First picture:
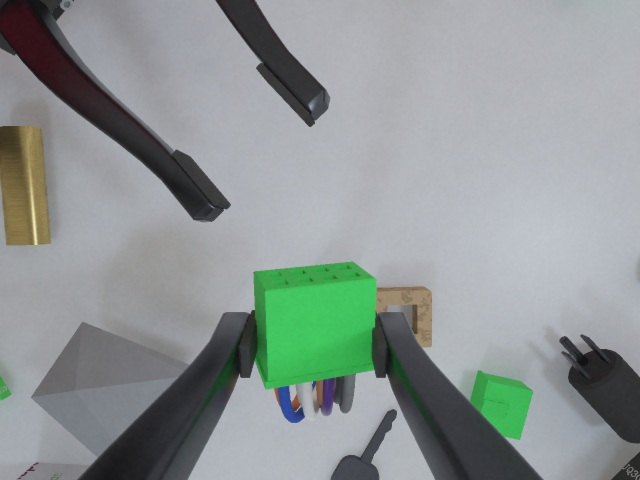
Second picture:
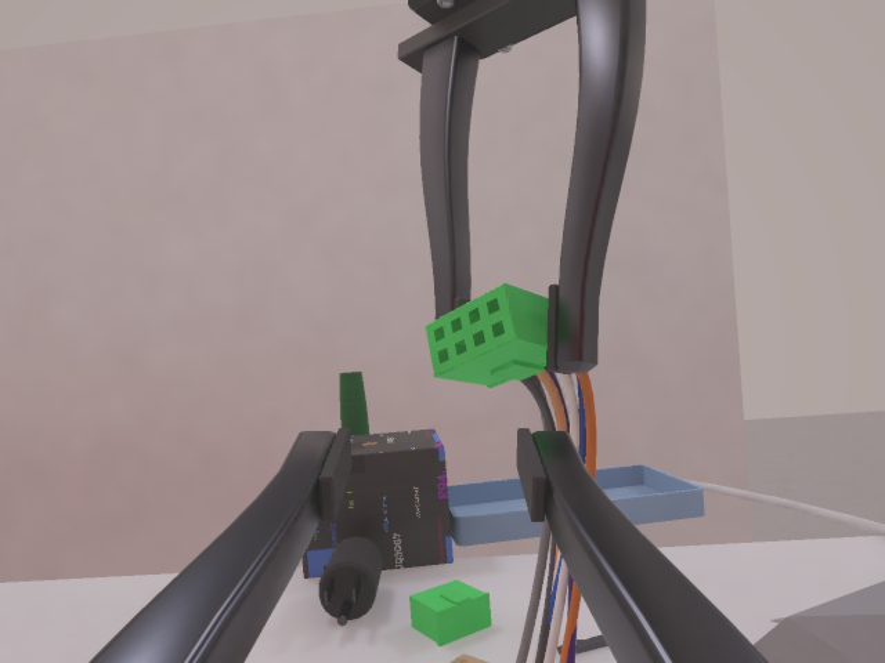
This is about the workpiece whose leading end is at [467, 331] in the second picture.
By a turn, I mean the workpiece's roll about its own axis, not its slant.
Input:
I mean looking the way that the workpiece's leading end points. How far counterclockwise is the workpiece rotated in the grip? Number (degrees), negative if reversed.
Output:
-18.1
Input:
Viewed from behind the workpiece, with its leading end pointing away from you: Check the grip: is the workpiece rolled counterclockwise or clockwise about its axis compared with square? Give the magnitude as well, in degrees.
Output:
clockwise, 18.1 degrees
